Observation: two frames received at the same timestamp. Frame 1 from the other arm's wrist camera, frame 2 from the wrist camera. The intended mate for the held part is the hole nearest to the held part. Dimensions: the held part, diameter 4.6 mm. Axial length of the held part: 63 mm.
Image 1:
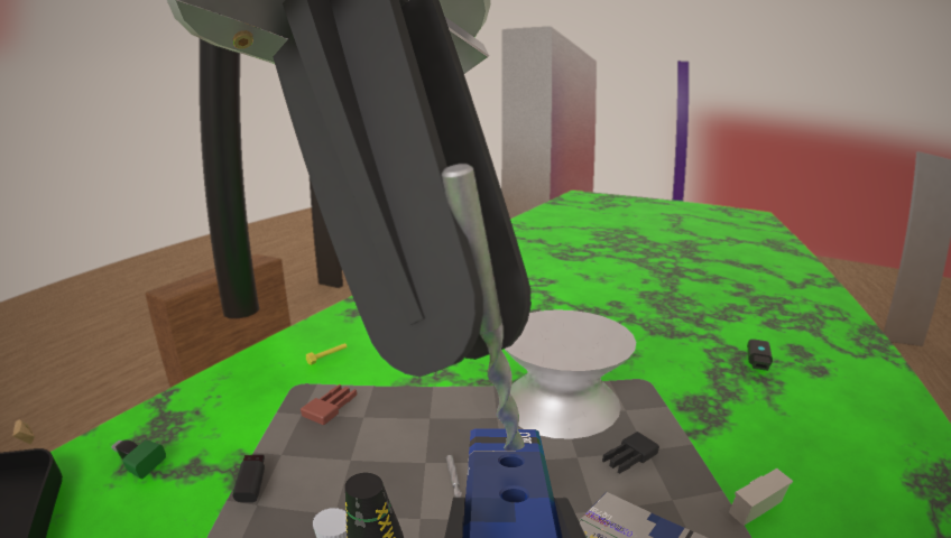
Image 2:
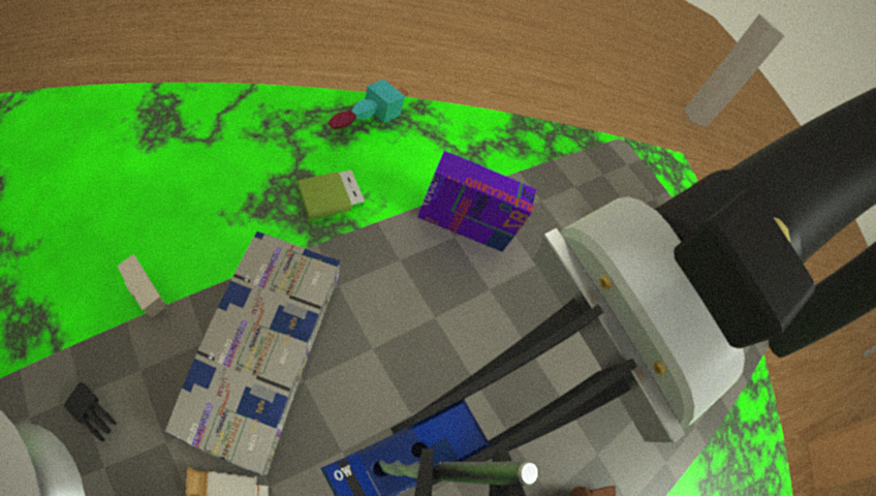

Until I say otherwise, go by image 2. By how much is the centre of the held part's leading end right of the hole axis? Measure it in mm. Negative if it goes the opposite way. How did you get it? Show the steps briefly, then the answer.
Leading end at (384, 466), hole at (380, 469)
Gap along the axis ≈ 4.4 mm
Pushed straight in, it lands at (384, 465)
Its miss has a component of 3.6 px right
Scale that way ≈ 3.27 px/mm
Offset = 3.6 / 3.27 = 1.1 mm
Final answer: 1.1
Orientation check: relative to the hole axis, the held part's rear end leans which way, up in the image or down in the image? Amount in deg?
up, 1°
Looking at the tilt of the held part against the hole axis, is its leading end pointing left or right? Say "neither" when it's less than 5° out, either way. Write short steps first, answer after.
Leading end at (384, 466)
50 mm back along its center line: (486, 473)
If it were straight, that would be at (377, 479)
The difference has a component of 111.7 px right
At about 5.3 px/mm, that's 111.7 / 5.3 = 21.1 mm
Its rear end leans asin(21.1 / 50) = 25° that way, so its leading end points left
Final answer: left
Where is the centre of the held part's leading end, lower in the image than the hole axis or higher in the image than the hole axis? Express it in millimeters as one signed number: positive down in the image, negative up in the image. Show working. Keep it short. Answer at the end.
Leading end at (384, 466), hole at (380, 469)
Gap along the axis ≈ 4.4 mm
Pushed straight in, it lands at (384, 465)
Its miss has a component of 3.3 px up in the image
Scale that way ≈ 3.13 px/mm
Offset = 3.3 / 3.13 = 1.1 mm
Final answer: -1.1
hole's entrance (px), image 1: (511, 460)
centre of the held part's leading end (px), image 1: (514, 447)
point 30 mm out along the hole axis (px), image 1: (517, 334)
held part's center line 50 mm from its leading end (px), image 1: (472, 245)
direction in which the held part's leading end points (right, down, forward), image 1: [0.18, 0.85, 0.49]
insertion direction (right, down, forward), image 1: [-0.02, 0.99, 0.13]
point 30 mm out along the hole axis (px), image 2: (376, 475)
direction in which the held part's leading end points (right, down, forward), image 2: [-0.51, 0.40, 0.76]
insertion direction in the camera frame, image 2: [-0.10, 0.45, 0.89]
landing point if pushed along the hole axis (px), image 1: (513, 463)
